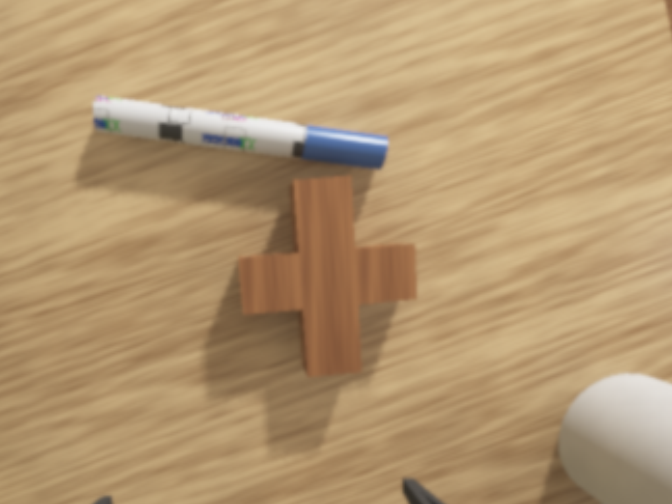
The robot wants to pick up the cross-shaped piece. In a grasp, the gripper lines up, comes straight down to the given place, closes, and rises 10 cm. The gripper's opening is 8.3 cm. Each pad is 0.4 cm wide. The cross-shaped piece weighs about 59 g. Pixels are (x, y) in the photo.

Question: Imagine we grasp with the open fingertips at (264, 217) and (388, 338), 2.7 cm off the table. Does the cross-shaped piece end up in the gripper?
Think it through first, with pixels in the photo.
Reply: Way in: clear.
Between the pads: nothing. They close 0.4 cm short of it.
Answer: No
